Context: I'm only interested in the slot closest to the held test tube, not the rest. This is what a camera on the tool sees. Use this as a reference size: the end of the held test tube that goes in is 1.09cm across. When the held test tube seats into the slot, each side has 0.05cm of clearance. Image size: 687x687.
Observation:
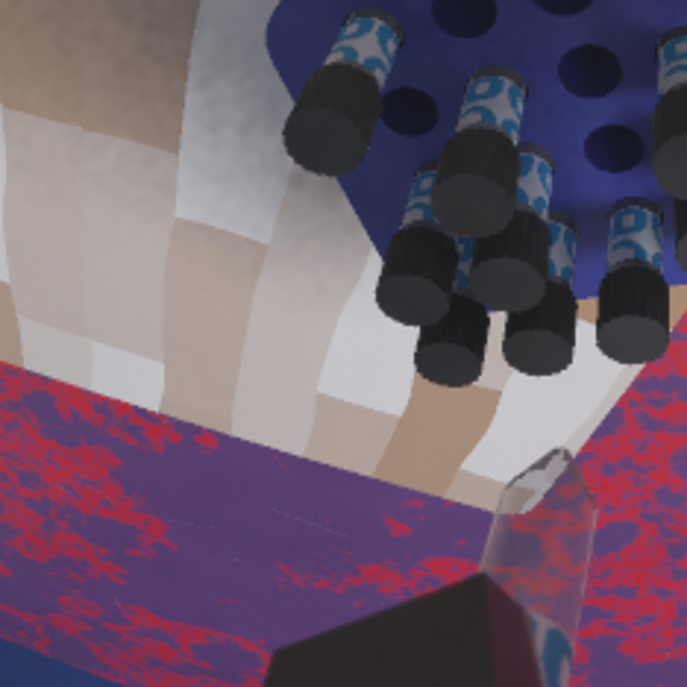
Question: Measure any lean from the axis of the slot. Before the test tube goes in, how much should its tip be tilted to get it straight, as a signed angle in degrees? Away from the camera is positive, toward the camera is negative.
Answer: -18°
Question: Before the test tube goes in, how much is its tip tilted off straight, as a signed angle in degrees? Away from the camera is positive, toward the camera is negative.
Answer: +18°
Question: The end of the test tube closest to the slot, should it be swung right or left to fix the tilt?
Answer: It should be swung left.
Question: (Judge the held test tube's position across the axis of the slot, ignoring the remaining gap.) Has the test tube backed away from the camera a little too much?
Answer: Yes
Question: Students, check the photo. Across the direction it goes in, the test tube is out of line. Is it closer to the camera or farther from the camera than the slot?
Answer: Farther
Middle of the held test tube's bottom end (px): [560, 456]
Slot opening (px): [590, 72]
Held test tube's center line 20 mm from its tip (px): [533, 572]
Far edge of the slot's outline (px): [588, 98]
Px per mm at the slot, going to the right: 5.5
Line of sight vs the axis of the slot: 31°
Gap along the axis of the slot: 84 mm
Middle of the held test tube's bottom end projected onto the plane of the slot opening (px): [591, 77]
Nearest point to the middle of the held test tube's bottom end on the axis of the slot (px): [558, 450]
